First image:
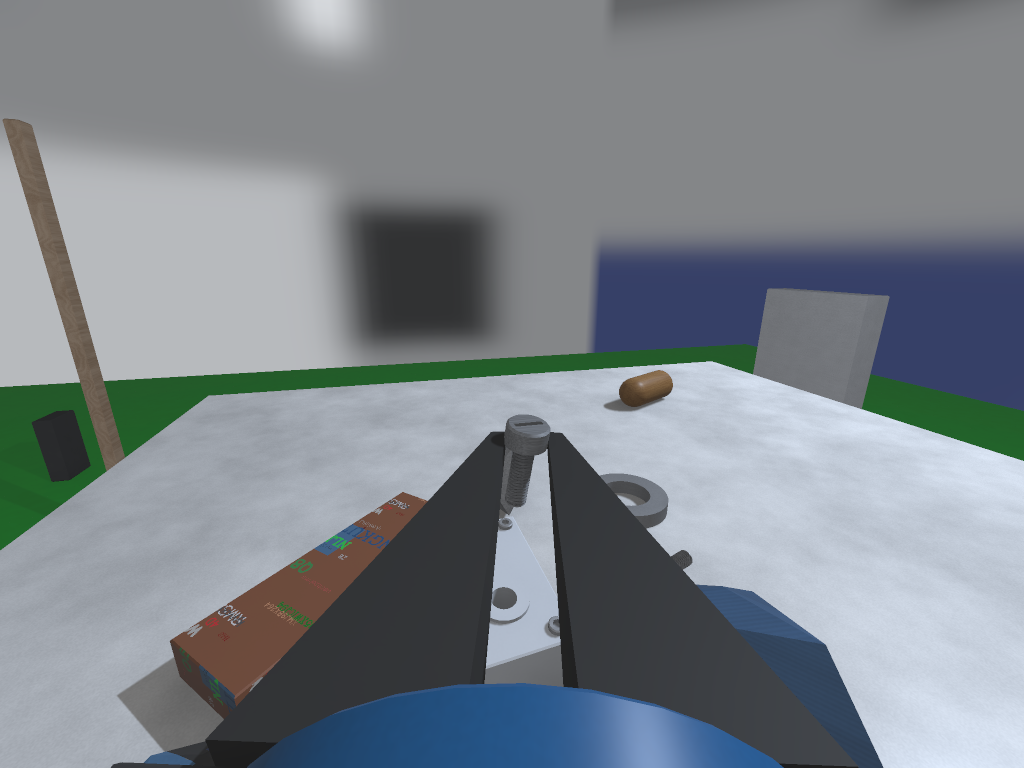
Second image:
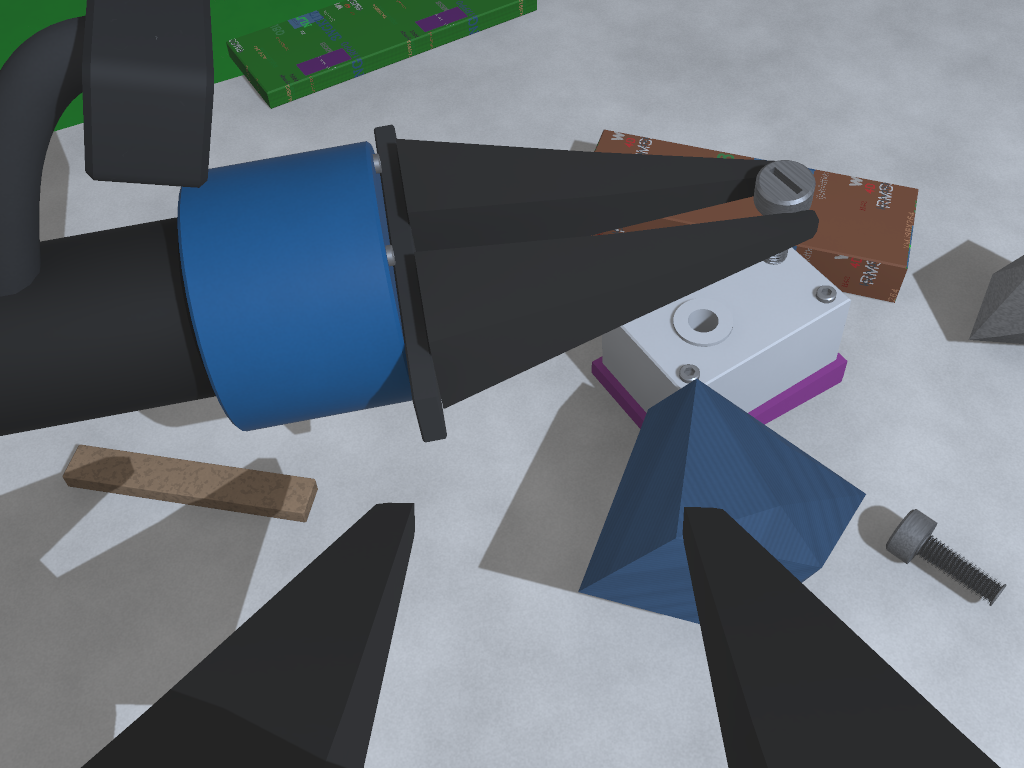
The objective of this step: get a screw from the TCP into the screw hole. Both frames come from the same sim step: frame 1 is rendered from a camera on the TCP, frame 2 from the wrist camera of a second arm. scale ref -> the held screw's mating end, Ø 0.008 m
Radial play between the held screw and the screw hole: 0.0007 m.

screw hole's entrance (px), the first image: (503, 597)
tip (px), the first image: (515, 500)
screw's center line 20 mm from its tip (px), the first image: (523, 454)
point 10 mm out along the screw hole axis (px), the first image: (504, 575)
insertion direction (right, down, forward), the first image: [-0.03, 0.93, 0.36]
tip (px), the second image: (773, 254)
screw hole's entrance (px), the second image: (703, 320)
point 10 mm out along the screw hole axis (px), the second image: (705, 299)
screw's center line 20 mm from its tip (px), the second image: (780, 210)
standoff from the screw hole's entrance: 27.5 mm
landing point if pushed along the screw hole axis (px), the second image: (763, 315)
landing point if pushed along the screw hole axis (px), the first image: (512, 559)

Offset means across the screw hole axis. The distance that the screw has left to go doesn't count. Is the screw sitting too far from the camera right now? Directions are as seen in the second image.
Yes

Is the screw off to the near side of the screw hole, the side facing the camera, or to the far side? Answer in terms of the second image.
far

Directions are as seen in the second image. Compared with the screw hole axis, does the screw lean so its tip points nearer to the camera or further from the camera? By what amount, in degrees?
7 degrees further

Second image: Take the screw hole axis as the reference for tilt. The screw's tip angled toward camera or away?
away

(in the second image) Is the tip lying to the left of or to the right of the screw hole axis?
right
